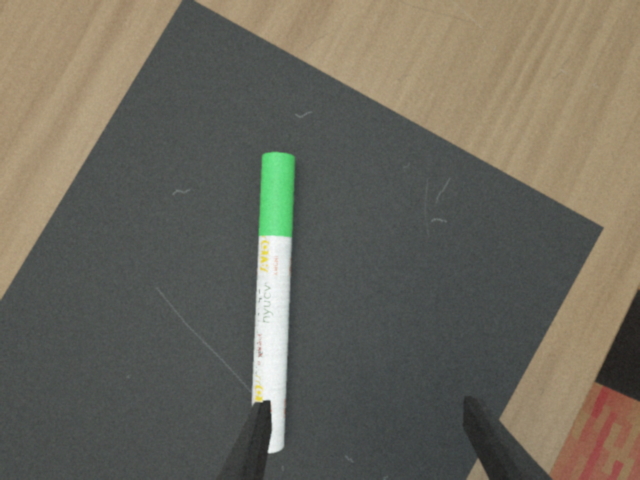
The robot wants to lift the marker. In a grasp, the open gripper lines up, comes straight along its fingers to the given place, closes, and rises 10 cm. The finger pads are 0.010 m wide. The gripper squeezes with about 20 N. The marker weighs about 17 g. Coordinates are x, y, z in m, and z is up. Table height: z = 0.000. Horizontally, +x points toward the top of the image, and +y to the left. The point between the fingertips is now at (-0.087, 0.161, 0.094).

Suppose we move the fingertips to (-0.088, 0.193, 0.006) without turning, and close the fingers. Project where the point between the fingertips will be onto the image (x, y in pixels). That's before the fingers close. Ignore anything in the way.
(286, 352)

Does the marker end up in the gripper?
Yes.

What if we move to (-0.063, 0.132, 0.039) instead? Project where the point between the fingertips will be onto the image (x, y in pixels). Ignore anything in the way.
(423, 307)

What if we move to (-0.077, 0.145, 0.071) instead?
(407, 357)

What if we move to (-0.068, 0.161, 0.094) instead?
(365, 344)

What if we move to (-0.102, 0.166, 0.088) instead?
(348, 456)
